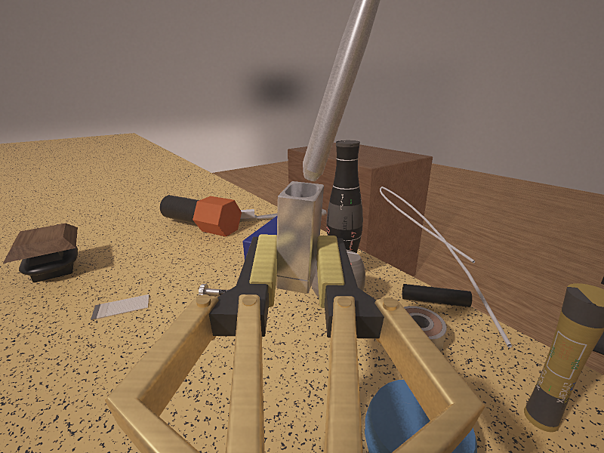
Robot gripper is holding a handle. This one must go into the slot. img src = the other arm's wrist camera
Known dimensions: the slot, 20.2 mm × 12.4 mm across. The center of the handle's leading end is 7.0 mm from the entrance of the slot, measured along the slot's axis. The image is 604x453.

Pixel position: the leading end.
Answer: (309, 177)
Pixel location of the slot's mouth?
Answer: (302, 189)
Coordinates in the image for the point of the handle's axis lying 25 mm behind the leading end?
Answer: (330, 112)
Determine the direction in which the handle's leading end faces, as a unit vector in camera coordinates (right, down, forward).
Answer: [-0.30, 0.88, 0.37]
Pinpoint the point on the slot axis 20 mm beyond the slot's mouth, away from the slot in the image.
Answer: (304, 140)
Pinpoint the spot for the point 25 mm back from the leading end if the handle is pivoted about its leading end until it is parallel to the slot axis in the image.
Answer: (313, 108)
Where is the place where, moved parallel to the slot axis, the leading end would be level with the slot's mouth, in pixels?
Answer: (308, 194)
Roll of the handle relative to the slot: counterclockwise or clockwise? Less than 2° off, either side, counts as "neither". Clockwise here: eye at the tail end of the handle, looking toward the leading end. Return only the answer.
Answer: counterclockwise
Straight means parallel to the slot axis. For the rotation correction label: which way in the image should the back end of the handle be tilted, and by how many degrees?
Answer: Left, 14°
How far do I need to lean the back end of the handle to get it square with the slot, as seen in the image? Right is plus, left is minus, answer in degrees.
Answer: -14°
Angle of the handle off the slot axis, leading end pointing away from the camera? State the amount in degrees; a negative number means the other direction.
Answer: -2
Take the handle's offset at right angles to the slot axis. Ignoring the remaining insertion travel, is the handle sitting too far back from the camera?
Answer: No.
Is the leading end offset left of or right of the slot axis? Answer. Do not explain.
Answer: right
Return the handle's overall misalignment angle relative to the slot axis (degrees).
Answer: 15
